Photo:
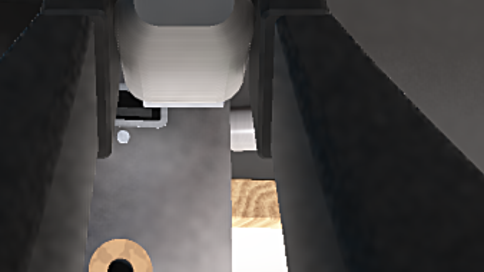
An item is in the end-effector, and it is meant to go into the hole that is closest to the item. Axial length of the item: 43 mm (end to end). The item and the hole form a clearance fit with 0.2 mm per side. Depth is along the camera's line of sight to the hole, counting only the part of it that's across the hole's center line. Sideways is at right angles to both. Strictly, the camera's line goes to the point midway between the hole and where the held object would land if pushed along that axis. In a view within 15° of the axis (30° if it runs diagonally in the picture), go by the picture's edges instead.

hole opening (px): [123, 105]
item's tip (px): [183, 93]
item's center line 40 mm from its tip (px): [183, 10]
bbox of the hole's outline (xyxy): [85, 88, 161, 121]
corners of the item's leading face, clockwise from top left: [143, 78], [223, 78], [223, 108], [143, 107]
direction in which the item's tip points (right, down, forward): [0.04, 0.34, 0.94]
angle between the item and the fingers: 41 deg

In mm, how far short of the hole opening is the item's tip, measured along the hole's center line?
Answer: Can't tell exactly from nearly end-on: roughly 0 to 17 mm. A side view would help.
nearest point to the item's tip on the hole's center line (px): [134, 82]
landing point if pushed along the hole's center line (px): [168, 114]

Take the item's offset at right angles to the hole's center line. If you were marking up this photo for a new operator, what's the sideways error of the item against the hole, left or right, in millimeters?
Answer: Right, 7 mm

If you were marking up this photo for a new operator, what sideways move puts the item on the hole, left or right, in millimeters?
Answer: Left, 7 mm

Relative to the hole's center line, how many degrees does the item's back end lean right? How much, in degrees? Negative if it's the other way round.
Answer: -8

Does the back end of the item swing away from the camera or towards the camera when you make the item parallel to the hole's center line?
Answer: away

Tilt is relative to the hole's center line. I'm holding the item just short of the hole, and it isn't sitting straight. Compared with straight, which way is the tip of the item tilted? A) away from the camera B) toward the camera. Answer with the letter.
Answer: A
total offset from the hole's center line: 8 mm
